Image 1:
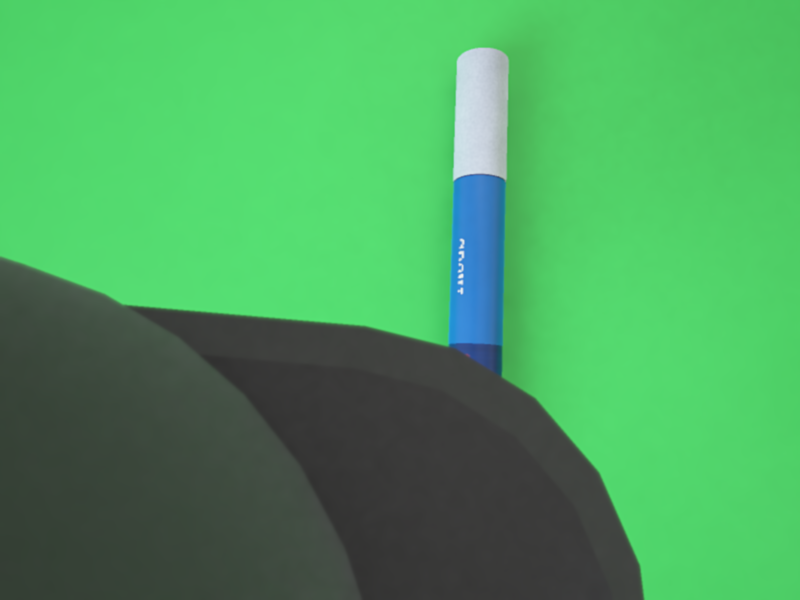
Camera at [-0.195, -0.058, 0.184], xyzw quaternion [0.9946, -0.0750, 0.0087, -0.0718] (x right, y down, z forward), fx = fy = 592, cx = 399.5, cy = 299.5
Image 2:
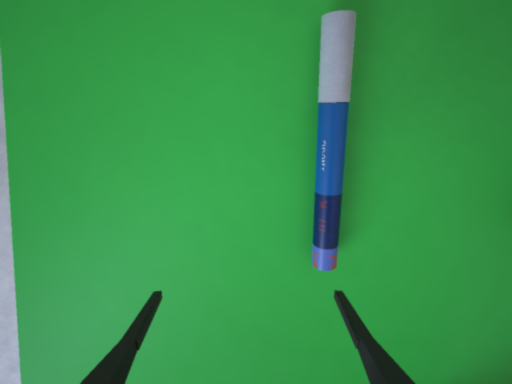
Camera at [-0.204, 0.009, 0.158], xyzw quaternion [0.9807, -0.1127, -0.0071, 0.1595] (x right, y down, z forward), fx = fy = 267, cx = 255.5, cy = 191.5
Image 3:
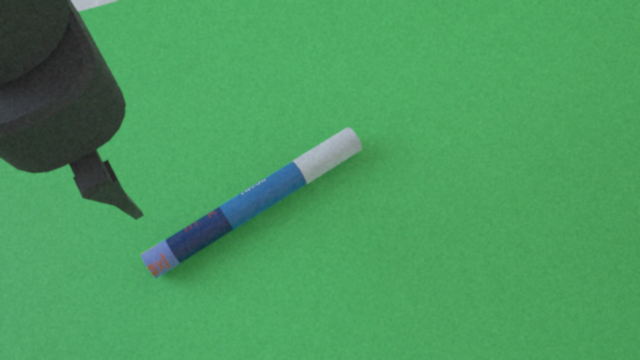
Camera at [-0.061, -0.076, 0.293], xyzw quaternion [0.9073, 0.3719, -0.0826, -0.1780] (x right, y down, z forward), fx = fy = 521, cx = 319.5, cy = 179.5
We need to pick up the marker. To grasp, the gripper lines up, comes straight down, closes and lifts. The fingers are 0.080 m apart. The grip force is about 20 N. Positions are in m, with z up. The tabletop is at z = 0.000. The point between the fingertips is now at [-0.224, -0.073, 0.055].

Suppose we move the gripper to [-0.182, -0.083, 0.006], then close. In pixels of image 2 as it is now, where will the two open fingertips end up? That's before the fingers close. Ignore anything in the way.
[254, 240] and [378, 241]

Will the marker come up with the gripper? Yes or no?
Yes

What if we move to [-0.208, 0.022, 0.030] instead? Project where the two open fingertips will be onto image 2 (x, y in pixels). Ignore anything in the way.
[141, 72] and [323, 75]

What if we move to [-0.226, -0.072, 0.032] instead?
[171, 263] and [318, 263]
